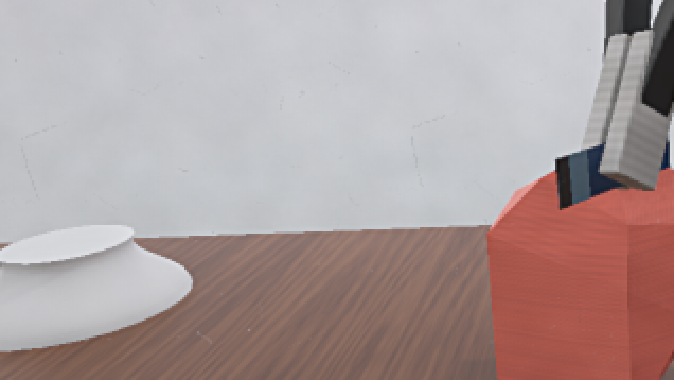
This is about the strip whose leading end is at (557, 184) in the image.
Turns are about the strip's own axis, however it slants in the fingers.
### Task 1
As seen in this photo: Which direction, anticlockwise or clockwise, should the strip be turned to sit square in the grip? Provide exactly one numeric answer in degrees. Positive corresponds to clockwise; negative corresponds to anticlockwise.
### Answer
-9
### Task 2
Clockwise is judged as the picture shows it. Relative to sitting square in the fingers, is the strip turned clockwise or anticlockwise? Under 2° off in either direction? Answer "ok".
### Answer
Clockwise
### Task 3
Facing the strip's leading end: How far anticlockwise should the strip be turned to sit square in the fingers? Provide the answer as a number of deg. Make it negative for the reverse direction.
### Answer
9
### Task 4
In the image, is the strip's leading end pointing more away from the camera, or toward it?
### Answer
Toward
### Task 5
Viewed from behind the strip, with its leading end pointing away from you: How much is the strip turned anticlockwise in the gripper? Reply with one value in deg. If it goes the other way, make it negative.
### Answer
9
